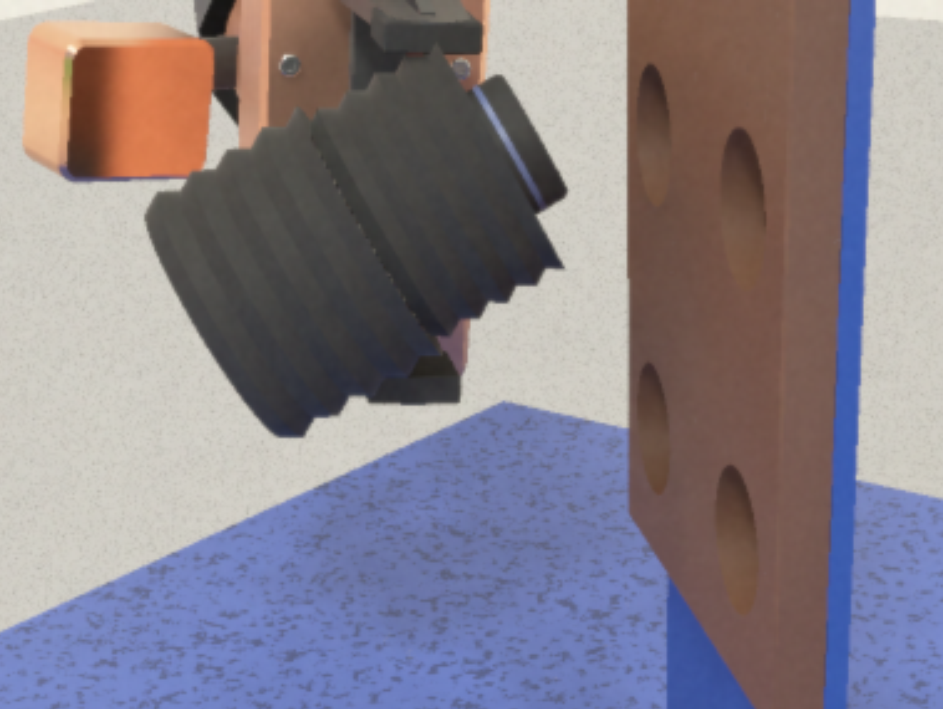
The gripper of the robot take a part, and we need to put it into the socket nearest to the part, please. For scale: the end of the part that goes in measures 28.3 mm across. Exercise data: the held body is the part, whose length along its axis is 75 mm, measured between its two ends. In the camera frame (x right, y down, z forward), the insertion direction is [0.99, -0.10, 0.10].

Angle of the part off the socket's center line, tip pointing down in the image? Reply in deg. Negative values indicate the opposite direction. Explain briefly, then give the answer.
Tip at (535, 133)
50 mm back along its center line: (321, 261)
If it were straight, that would be at (287, 153)
The difference has a component of 111.3 px down in the image
At about 5.06 px/mm, that's 111.3 / 5.06 = 22.0 mm
Its tail end leans asin(22.0 / 50) = 26° that way, so its tip points up in the image
So: -26

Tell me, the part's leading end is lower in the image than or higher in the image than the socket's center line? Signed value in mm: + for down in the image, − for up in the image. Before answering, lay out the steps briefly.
Tip at (535, 133), socket at (653, 135)
Gap along the axis ≈ 24.2 mm
Pushed straight in, it lands at (653, 124)
Its miss has a component of 11.1 px up in the image
Scale that way ≈ 5.06 px/mm
Offset = 11.1 / 5.06 = 2.2 mm
So: -2.2

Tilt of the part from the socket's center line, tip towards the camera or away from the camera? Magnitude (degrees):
Towards, 9°
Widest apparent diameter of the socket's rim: 143 px
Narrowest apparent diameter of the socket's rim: 34 px
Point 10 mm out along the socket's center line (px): (604, 139)
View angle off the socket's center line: 76°
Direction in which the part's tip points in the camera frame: [0.86, -0.49, -0.13]
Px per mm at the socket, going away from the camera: 1.2
